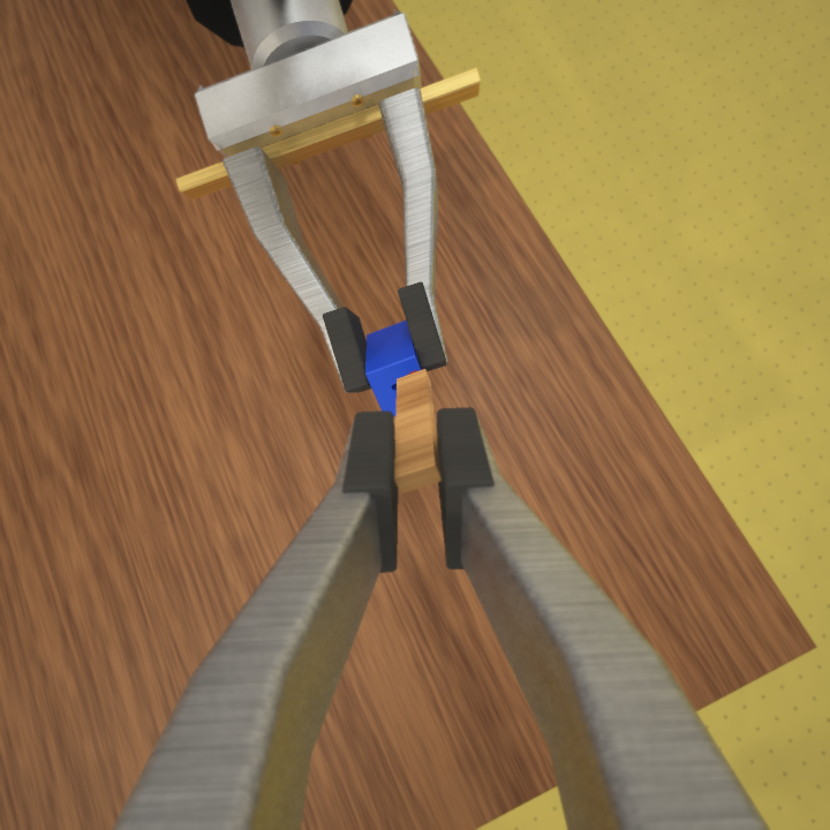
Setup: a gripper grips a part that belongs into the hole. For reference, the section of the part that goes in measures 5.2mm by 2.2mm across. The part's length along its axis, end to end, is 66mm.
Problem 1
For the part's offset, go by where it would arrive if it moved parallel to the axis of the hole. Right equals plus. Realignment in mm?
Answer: -6 mm

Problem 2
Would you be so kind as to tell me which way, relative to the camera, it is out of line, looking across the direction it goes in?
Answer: Toward the camera

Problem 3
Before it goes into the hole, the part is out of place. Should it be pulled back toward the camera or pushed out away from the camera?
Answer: Pushed out

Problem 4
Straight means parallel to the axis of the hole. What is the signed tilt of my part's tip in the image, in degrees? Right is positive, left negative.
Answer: 3°

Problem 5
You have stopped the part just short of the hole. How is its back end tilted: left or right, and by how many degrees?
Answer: Left, 3°

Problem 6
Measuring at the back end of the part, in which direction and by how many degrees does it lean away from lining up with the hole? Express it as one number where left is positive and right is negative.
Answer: +3°

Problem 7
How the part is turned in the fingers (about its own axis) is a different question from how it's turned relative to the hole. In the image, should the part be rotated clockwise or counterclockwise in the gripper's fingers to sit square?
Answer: clockwise
